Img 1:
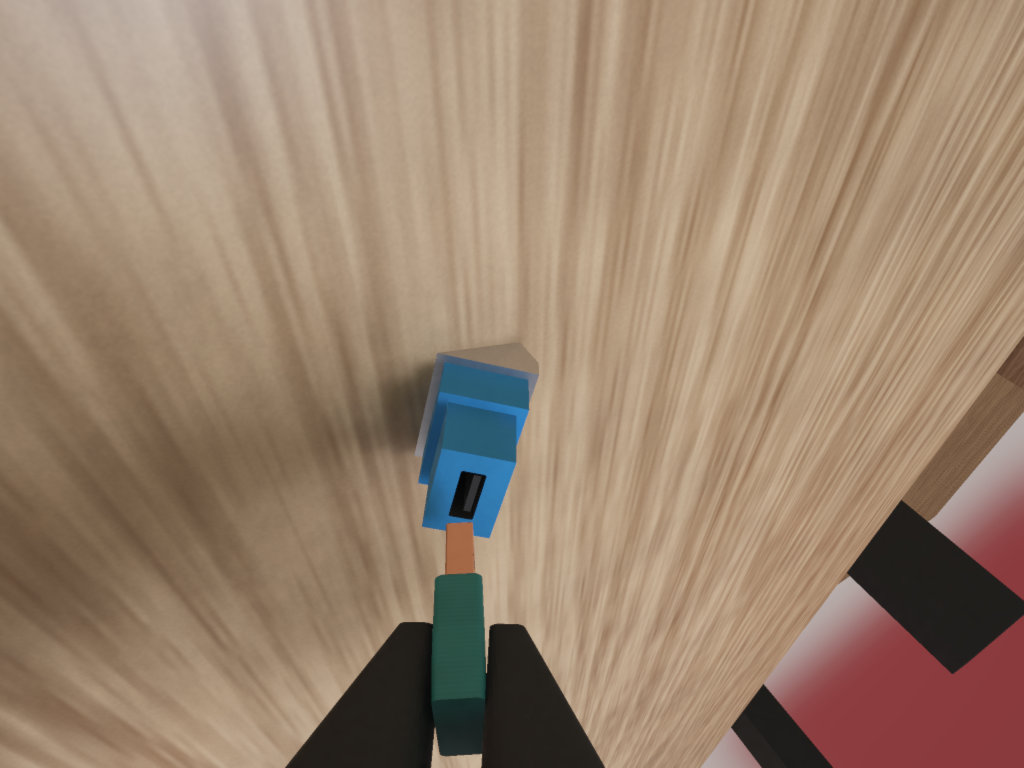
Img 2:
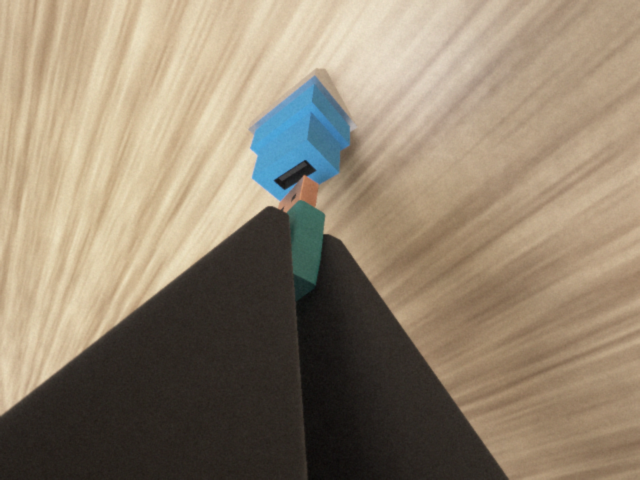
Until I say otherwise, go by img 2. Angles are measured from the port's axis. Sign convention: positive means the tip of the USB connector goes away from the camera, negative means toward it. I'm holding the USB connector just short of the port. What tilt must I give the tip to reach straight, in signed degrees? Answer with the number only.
-3
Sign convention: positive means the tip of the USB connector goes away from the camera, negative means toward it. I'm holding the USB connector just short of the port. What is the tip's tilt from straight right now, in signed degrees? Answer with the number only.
3
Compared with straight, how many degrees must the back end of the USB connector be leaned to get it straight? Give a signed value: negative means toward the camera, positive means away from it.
+3°
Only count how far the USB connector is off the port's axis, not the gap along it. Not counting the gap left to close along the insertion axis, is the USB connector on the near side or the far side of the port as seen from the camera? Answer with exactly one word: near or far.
near
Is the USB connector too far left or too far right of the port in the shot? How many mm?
Right, 1.7 mm
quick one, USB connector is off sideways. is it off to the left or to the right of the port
to the right
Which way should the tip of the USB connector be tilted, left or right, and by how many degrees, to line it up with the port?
Left, 3 degrees
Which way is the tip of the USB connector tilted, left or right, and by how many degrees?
Right, 3 degrees
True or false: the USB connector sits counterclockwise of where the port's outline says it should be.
True.
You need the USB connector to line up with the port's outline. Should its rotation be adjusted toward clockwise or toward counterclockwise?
It should be adjusted toward clockwise.
